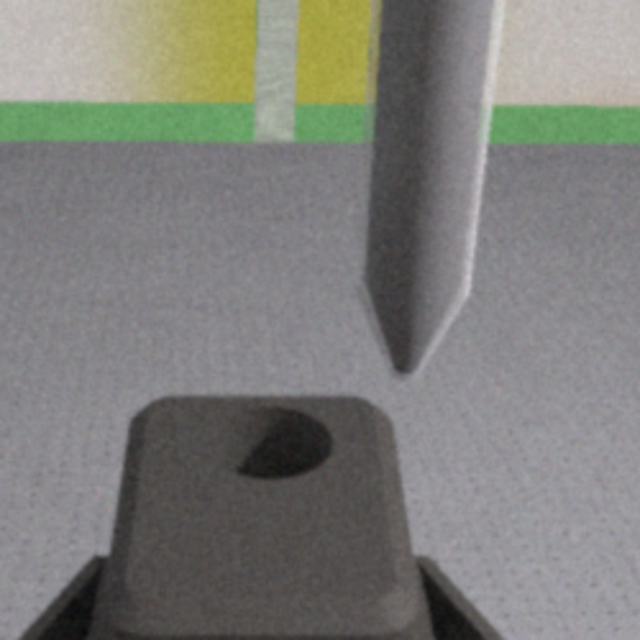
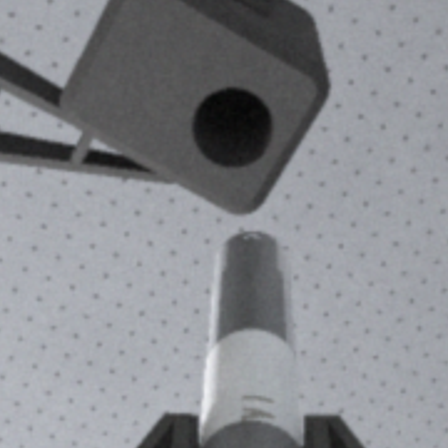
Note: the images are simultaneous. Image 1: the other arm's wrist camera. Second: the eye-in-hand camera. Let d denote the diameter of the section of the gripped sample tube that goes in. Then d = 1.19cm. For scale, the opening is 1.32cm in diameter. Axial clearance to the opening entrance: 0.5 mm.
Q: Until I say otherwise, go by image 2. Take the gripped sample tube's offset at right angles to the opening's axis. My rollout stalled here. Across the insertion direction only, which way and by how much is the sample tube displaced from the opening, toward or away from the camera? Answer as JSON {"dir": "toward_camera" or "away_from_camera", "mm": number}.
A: {"dir": "away_from_camera", "mm": 19}
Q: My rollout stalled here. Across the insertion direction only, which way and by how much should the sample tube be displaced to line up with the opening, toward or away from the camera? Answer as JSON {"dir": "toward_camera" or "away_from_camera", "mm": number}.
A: {"dir": "toward_camera", "mm": 19}
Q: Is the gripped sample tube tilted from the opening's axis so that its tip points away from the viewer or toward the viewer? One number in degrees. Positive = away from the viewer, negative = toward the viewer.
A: 0
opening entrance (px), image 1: (270, 441)
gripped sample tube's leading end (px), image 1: (404, 374)
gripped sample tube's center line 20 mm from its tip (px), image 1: (419, 203)
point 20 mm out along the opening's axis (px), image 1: (271, 264)
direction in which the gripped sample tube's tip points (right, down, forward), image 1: [0.00, 0.77, 0.63]
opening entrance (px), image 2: (232, 128)
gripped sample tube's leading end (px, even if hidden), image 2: (252, 242)
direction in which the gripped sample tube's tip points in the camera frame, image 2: [0.00, -0.46, 0.89]
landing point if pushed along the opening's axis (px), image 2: (252, 241)
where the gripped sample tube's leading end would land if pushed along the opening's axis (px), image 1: (403, 378)
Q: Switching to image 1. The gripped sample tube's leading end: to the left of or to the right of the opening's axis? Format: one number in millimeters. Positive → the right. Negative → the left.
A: 14
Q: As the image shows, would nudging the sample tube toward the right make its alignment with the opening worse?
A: Yes
